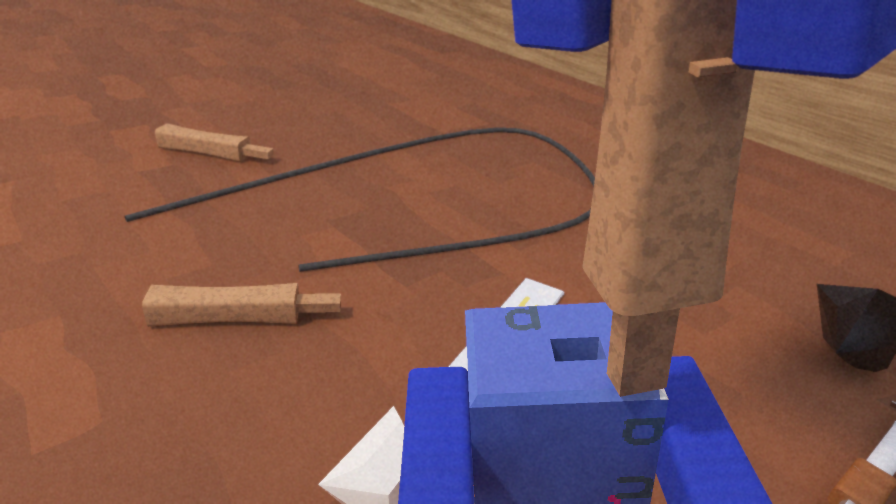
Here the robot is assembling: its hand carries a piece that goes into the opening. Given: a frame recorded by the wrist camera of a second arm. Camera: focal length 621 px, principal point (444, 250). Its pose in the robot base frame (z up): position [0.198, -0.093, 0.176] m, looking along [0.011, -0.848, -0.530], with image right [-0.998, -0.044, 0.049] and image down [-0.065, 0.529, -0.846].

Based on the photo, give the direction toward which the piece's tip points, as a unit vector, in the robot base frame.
[-0.12, -0.01, -0.99]

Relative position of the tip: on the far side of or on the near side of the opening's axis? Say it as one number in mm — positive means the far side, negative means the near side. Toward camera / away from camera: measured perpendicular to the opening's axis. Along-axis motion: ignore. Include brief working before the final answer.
Tip at (635, 381), opening at (577, 348)
Gap along the axis ≈ 0.6 mm
Pushed straight in, it lands at (635, 385)
Its miss has a component of 28.2 px to the near side
Scale that way ≈ 4.97 px/mm
Offset = 28.2 / 4.97 = 5.7 mm
Answer: -5.7

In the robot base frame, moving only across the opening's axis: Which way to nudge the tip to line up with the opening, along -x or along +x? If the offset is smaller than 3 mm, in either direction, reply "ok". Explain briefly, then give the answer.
Move right ≈ -7.9 mm, along [-0.97, 0.23, 0.11]
Move to the far side ≈ 5.7 mm, along [-0.23, -0.97, 0.02]
x: -7.9 × -0.97 + 5.7 × -0.23 = 6.4 mm
Answer: +x

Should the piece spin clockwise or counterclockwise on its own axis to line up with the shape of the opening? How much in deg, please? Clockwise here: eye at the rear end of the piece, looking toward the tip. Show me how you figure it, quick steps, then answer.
Across its tip, its midline runs from (612, 386) to (658, 377)
Matched to the opening, that would run from (611, 383) to (660, 380)
So it's rolled about 10° counterclockwise
Answer: 10° clockwise

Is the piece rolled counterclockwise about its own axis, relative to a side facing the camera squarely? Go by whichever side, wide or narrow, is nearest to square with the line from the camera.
Yes

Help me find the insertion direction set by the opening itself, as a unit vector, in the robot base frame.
[-0.11, 0.01, -0.99]

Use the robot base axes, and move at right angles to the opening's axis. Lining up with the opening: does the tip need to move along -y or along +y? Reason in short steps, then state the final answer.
Move right ≈ -7.9 mm, along [-0.97, 0.23, 0.11]
Move to the far side ≈ 5.7 mm, along [-0.23, -0.97, 0.02]
y: -7.9 × 0.23 + 5.7 × -0.97 = -7.3 mm
Answer: -y

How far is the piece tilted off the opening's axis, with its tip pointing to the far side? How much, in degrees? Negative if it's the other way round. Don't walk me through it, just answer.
1

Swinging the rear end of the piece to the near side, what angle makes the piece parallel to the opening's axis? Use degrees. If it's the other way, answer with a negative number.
-1

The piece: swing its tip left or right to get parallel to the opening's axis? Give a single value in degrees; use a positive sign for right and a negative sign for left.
0

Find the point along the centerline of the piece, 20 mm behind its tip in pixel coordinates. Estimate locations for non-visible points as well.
(653, 250)

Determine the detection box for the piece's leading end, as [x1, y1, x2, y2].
[606, 367, 666, 397]

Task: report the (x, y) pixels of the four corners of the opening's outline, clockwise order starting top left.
(550, 339), (599, 336), (606, 359), (555, 361)

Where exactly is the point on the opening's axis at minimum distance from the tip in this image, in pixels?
(577, 345)

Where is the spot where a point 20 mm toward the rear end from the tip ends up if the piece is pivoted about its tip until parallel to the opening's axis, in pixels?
(653, 248)
